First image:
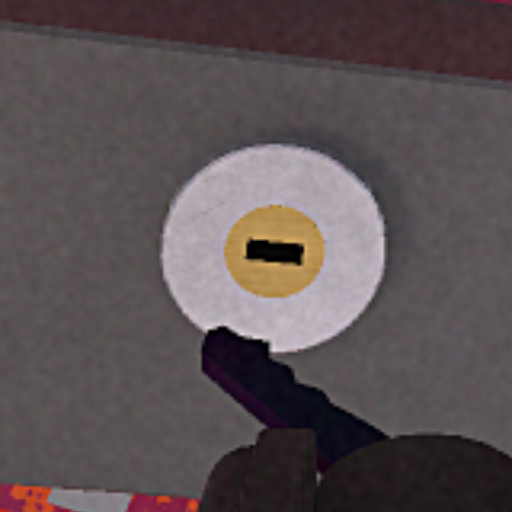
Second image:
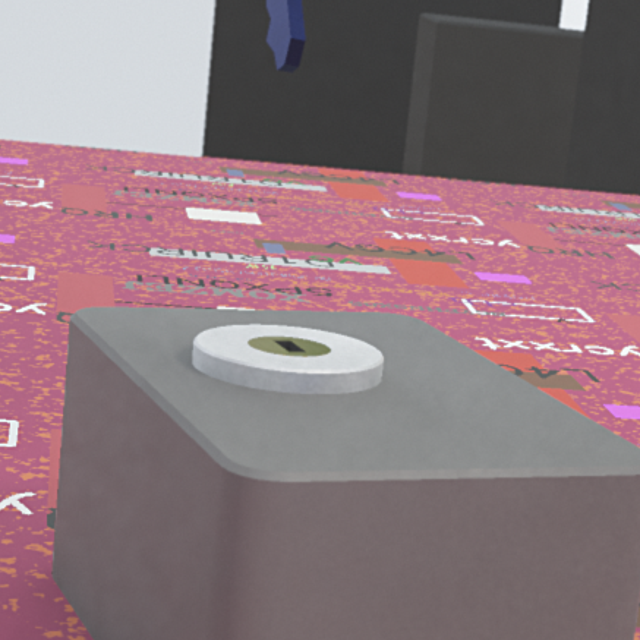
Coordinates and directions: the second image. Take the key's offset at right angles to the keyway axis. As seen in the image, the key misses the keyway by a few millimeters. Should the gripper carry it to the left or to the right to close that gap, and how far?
To the right, 4.1 mm
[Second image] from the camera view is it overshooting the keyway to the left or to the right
to the left
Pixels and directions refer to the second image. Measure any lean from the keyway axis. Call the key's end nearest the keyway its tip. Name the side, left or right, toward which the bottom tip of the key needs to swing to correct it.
left
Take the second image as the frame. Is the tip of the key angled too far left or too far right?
Too far right
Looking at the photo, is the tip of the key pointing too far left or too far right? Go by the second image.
It's pointing too far right.
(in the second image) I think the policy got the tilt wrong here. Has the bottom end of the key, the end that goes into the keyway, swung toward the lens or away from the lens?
toward
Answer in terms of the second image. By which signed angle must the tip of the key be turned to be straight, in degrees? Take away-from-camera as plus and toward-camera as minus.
+31°
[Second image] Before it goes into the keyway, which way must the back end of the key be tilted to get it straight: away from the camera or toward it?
The back end must be tilted 31° toward the camera.
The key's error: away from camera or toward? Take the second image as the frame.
Toward the camera.
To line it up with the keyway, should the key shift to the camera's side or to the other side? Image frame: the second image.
the other side
